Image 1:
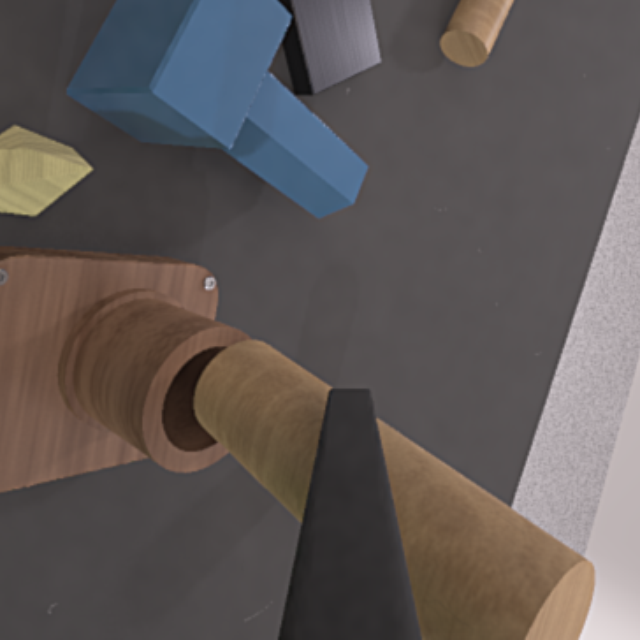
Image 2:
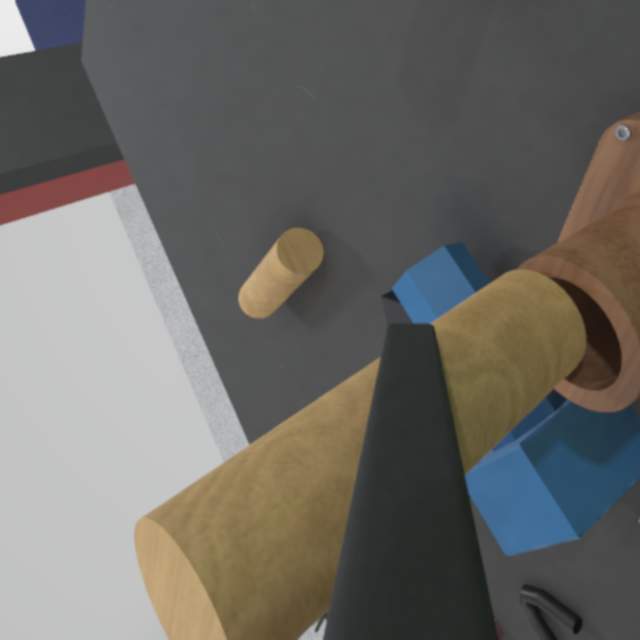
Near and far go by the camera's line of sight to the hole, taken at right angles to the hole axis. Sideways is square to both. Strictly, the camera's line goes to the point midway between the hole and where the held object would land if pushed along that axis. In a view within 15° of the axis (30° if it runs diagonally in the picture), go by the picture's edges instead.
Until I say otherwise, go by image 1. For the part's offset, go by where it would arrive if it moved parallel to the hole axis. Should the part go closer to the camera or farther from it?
Closer
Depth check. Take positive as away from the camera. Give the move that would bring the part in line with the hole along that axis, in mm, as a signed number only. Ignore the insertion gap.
-5.5
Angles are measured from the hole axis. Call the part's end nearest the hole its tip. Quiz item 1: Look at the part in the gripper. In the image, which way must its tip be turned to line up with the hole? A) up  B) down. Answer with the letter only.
B
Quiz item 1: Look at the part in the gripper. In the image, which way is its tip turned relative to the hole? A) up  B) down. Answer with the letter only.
A
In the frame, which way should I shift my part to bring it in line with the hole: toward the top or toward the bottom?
bottom
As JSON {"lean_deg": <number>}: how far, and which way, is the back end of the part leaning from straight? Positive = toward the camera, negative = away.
{"lean_deg": 3}
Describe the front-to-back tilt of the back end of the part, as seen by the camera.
Leaning toward the camera
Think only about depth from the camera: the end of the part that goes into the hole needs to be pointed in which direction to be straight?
Toward the camera
